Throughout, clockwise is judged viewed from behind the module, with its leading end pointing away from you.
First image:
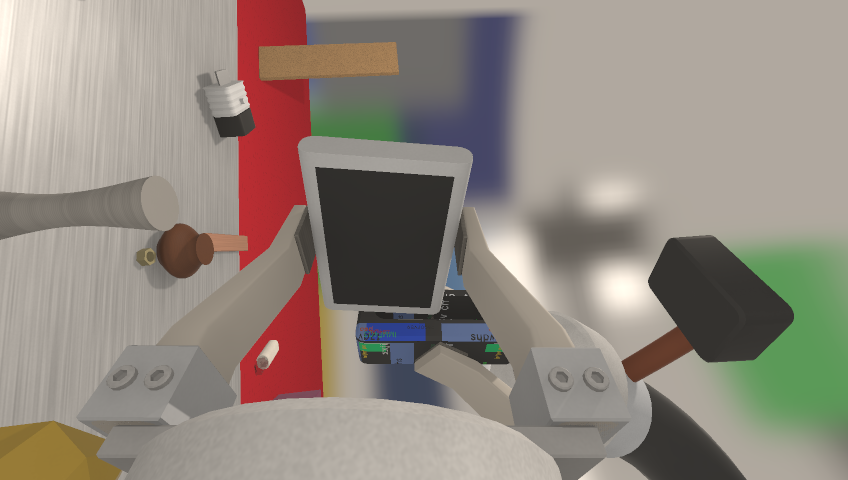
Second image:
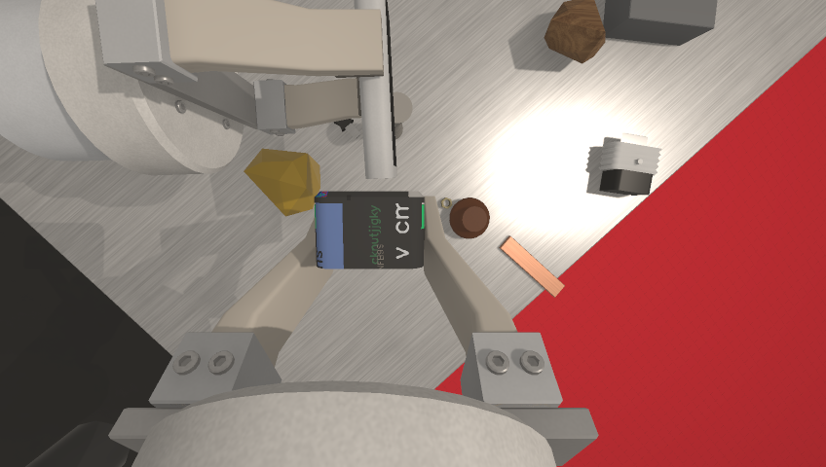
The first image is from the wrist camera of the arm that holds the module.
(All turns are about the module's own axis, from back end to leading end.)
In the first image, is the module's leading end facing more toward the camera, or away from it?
Away
